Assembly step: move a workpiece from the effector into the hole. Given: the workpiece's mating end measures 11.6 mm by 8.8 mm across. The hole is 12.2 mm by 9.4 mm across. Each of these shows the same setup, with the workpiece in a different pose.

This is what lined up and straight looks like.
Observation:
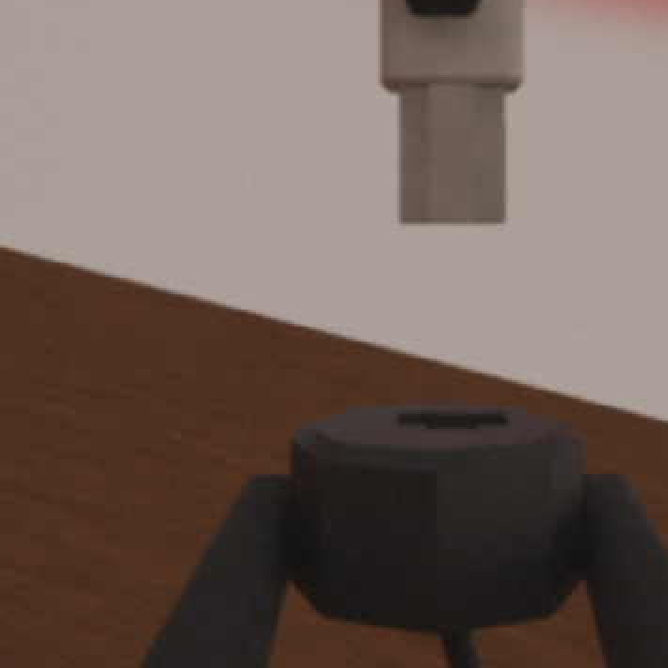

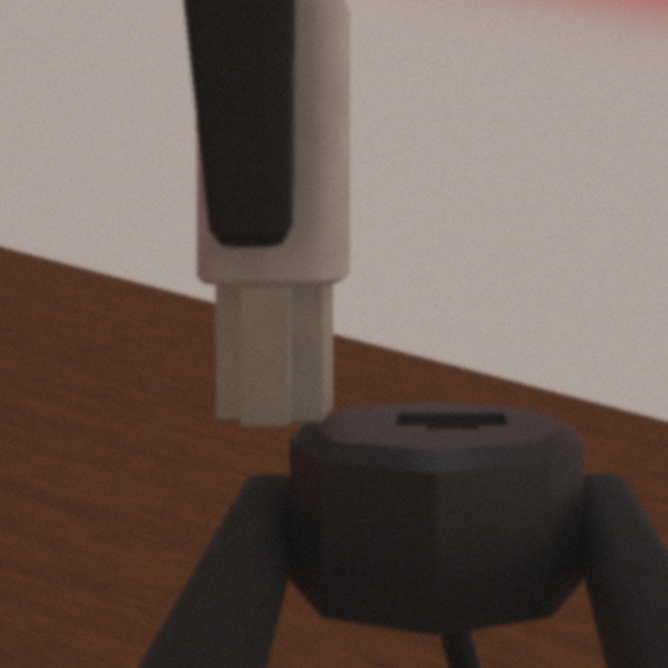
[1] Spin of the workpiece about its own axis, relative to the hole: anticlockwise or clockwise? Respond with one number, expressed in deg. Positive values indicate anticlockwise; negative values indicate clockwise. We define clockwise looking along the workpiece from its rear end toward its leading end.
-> -4.2

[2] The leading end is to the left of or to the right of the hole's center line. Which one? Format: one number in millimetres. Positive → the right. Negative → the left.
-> -19.4

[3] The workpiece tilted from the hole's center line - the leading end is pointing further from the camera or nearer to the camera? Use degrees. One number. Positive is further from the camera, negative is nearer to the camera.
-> 2.5

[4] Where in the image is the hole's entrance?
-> x=451, y=419

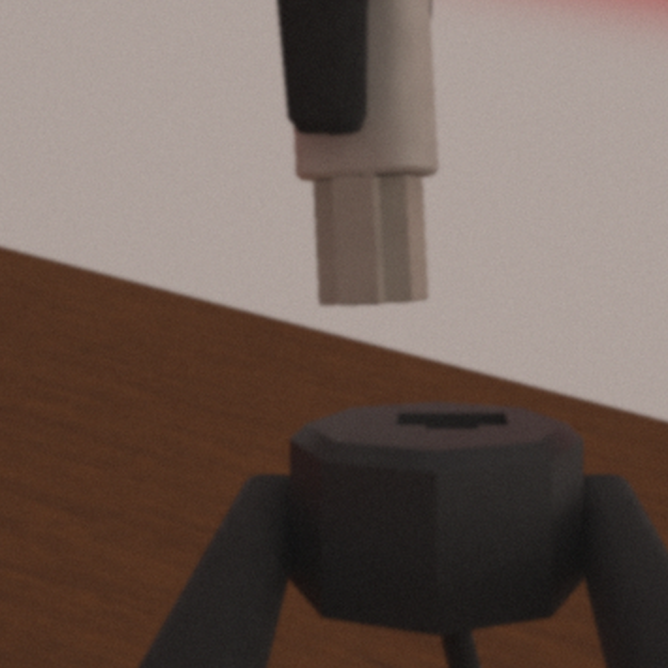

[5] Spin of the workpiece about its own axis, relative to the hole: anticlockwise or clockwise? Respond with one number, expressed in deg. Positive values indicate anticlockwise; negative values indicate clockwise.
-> -16.4

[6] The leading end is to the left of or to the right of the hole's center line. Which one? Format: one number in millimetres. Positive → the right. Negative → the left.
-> -8.9

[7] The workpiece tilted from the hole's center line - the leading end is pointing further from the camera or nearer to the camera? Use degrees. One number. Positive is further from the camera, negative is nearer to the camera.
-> -1.7

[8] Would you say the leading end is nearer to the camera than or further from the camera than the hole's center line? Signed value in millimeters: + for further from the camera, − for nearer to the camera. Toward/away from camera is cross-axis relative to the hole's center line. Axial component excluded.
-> 9.8

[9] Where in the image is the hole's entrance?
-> x=451, y=419

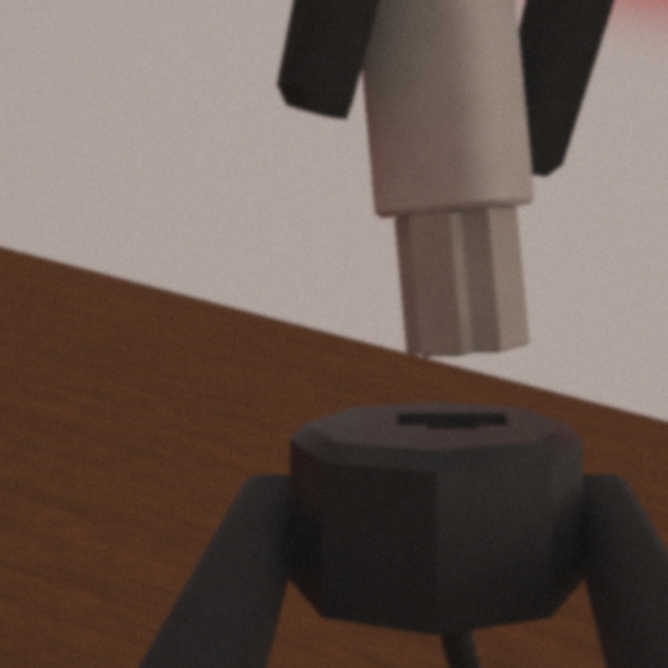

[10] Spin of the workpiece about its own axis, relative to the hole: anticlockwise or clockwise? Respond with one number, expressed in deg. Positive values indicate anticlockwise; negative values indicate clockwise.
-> -31.1

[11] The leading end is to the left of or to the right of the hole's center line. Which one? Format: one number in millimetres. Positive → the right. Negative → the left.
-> 1.8

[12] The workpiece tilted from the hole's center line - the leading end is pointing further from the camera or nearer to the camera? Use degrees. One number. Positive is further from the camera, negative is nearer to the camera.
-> -1.2

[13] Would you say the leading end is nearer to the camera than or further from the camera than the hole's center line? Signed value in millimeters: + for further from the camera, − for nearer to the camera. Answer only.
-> -3.5

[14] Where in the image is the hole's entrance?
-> x=451, y=419
